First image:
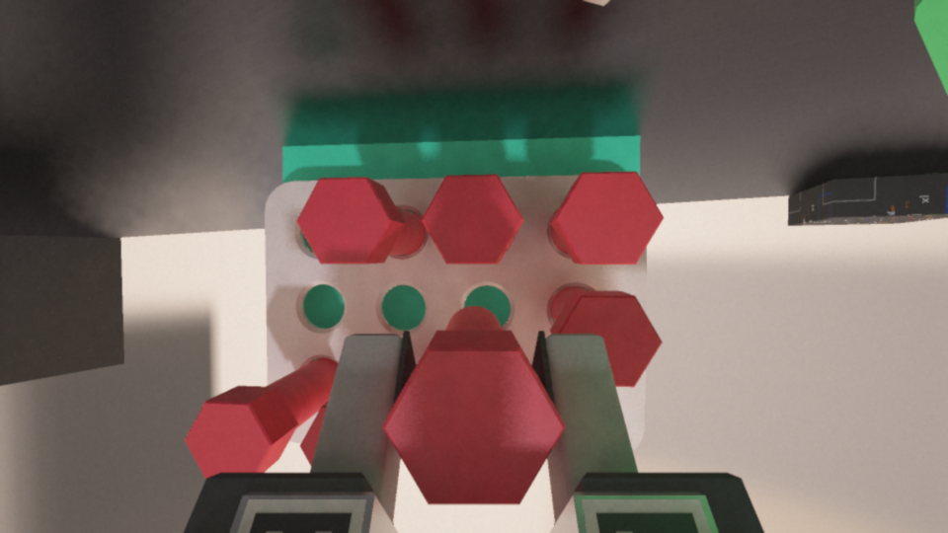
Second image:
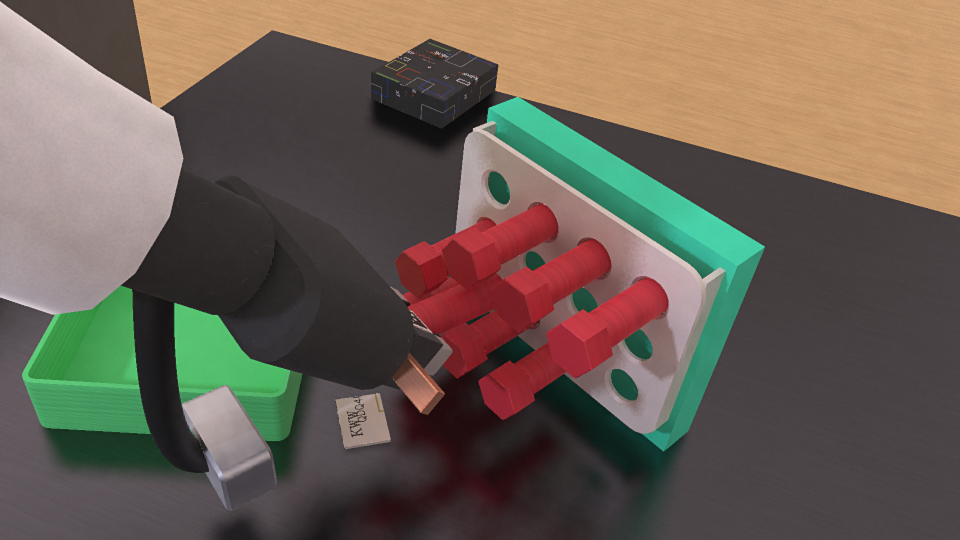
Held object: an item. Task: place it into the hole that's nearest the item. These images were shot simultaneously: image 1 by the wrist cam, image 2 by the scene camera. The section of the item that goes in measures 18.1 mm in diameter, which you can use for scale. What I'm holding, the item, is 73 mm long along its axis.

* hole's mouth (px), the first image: (486, 309)
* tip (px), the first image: (474, 333)
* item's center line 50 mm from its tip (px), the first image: (474, 379)
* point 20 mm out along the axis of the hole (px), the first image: (482, 317)
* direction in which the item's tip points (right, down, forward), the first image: [0.00, -0.02, 1.00]
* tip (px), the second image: (496, 288)
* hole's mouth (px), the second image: (533, 269)
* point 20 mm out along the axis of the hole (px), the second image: (506, 284)
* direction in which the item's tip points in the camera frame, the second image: [0.80, -0.34, 0.49]
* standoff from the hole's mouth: 29.6 mm
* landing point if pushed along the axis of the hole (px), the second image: (537, 265)
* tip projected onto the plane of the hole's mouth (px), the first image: (481, 319)
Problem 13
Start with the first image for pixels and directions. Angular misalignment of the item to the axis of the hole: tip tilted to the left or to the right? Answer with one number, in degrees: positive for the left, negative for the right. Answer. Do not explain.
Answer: 6
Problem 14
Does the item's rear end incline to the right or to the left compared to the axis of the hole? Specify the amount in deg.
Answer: right, 6°
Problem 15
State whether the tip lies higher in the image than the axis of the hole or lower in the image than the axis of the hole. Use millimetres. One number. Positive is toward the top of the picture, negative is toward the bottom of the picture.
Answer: -3.8
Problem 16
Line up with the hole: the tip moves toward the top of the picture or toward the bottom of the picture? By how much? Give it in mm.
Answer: up, 3.8 mm
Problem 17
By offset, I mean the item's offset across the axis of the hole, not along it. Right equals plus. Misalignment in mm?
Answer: -2.0 mm
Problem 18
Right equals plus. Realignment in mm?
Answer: 2.0 mm
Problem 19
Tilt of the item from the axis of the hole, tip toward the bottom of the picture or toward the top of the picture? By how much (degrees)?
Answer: down, 1°
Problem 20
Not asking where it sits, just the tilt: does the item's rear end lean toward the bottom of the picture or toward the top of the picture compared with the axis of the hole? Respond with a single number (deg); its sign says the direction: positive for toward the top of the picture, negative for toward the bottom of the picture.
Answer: 1
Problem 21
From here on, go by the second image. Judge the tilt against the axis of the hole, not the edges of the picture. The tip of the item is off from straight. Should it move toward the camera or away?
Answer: away
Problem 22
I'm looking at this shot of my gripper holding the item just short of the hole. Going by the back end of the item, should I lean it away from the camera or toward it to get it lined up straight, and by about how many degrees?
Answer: Toward the camera, 4°
